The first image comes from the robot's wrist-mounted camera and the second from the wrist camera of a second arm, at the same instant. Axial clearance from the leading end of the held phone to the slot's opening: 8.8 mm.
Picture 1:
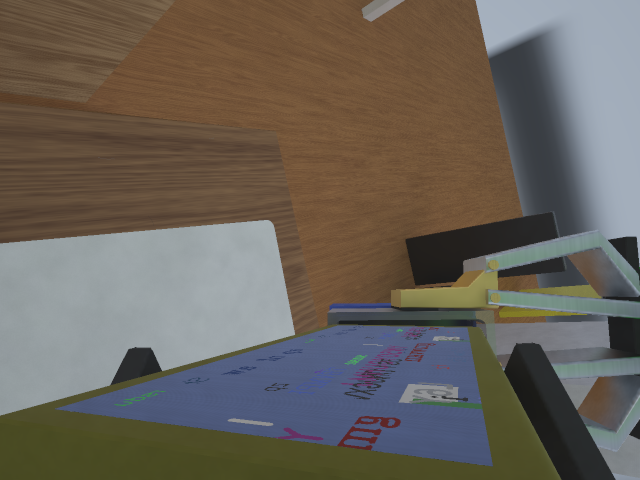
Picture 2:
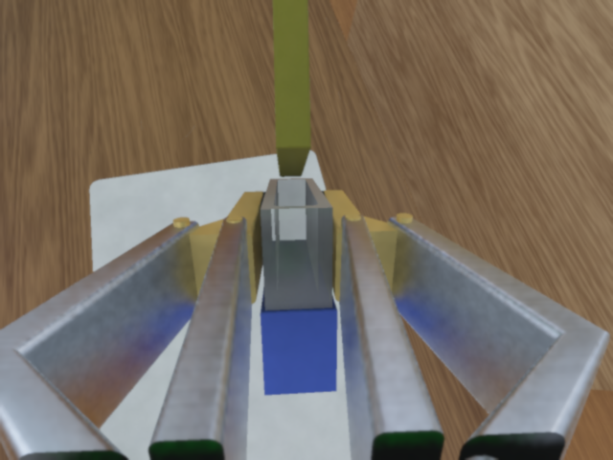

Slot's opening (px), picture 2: (293, 189)
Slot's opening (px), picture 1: (409, 335)
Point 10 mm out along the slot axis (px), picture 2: (292, 163)
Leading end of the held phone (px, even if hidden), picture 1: (401, 338)
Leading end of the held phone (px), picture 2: (291, 165)
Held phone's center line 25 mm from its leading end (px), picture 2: (290, 102)
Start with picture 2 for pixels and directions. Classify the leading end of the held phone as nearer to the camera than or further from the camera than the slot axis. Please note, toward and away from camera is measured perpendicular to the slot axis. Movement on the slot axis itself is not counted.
Further
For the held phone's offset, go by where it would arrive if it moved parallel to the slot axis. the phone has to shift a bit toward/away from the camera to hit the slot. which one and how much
toward, 4.7 mm
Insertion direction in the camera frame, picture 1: [0.10, 0.13, 0.99]
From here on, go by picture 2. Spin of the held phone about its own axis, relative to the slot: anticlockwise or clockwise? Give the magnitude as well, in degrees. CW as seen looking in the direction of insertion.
0 degrees
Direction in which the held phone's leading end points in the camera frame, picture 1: [0.34, 0.12, 0.93]
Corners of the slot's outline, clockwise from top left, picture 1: (335, 320), (485, 319), (487, 350), (336, 350)
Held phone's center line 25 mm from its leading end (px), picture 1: (391, 346)
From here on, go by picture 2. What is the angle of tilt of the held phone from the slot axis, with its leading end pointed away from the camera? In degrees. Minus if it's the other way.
-14
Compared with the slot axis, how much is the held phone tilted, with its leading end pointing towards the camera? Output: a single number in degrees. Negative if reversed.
14
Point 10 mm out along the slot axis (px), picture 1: (413, 338)
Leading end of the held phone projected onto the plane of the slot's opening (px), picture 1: (399, 335)
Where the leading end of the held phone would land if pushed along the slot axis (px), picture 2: (292, 187)
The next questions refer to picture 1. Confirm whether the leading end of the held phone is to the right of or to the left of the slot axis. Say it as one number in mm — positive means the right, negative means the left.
-4.7
